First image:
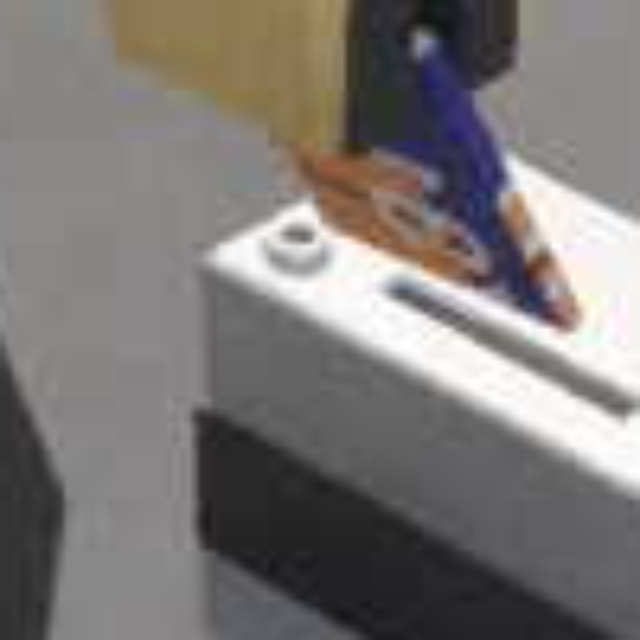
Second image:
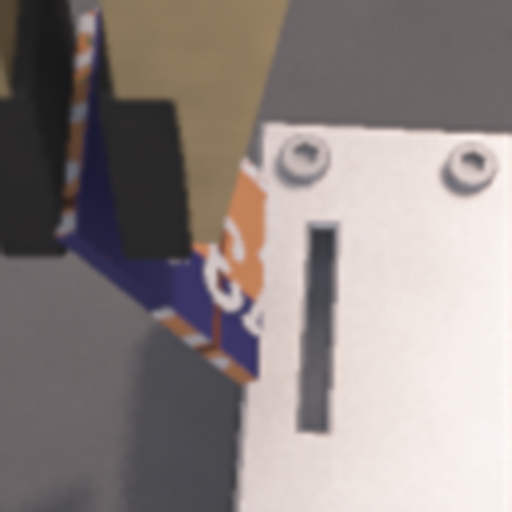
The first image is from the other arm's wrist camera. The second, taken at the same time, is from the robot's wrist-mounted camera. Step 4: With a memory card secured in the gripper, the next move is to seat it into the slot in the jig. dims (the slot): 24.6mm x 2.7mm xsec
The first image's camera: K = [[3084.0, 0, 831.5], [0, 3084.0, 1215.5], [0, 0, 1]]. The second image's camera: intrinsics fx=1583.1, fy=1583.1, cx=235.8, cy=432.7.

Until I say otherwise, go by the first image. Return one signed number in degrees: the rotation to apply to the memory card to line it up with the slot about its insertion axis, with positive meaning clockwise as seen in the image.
2.0
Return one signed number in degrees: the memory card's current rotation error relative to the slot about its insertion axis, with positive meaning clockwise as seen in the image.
-2.0
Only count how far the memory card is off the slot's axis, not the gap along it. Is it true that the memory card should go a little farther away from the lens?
Yes
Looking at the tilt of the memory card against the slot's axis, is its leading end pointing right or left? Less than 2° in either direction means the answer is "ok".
right
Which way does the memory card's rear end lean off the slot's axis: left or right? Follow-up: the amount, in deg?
20.3° left
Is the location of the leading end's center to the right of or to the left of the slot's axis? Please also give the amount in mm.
4.6 mm left
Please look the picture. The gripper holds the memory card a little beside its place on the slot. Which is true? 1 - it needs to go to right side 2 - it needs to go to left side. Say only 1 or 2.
1
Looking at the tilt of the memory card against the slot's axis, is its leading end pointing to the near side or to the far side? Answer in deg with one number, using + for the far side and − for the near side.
+22.9
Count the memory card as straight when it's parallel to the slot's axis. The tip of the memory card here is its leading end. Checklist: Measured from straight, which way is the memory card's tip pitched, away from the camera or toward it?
The tip is pitched 22.9° away from the camera.
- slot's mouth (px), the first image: [510, 344]
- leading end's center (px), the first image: [453, 272]
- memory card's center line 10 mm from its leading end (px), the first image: [407, 192]
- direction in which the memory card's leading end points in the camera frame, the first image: [0.23, 0.30, 0.93]
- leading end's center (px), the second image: [255, 280]
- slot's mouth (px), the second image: [318, 324]
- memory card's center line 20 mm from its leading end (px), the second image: [151, 186]
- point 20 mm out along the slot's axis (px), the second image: [326, 239]
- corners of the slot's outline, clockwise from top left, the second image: [311, 224], [335, 226], [326, 429], [301, 428]
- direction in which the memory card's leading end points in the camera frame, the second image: [0.51, 0.37, 0.78]
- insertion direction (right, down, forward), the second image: [0.01, 0.35, 0.94]
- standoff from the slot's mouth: 9.5 mm
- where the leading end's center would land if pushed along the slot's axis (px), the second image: [255, 318]
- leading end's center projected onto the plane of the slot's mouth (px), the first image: [450, 379]
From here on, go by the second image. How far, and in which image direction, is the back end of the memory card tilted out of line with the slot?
30.1° to the left
